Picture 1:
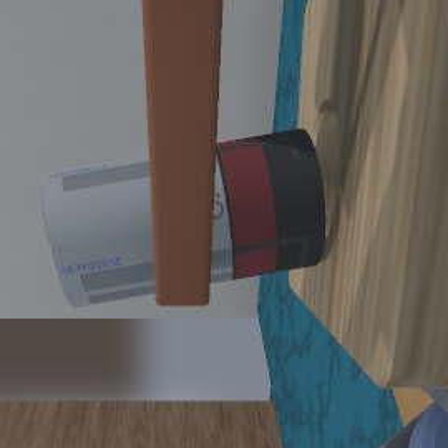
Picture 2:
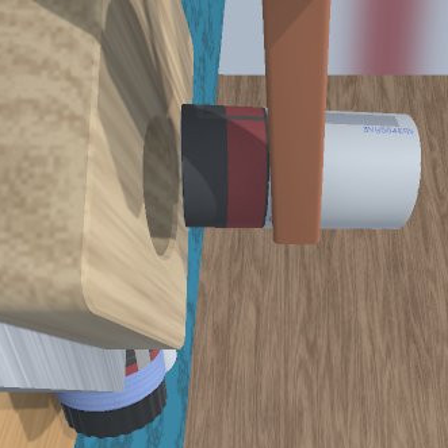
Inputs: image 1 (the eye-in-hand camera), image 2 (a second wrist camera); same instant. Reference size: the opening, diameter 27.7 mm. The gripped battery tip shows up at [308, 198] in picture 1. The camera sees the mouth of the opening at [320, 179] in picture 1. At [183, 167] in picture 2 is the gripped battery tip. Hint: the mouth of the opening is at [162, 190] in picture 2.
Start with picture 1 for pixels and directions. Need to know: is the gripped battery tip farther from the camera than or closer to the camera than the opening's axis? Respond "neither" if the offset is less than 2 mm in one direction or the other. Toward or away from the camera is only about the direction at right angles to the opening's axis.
closer

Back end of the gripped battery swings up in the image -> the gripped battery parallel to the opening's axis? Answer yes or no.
yes

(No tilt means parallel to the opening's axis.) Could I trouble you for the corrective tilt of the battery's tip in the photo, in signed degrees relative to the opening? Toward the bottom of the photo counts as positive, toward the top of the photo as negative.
+9°

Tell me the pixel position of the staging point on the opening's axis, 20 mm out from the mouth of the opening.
[222, 179]

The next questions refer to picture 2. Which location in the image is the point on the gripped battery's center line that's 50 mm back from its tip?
[400, 173]

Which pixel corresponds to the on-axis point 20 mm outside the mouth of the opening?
[257, 190]

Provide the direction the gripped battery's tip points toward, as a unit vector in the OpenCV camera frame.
[-0.99, 0.02, -0.17]

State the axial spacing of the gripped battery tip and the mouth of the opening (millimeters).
3.3 mm

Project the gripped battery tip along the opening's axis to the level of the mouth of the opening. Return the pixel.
[167, 167]

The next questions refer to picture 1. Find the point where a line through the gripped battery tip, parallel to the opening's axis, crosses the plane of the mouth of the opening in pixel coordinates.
[325, 198]

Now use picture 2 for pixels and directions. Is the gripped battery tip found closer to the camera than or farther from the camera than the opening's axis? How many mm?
farther, 5.8 mm
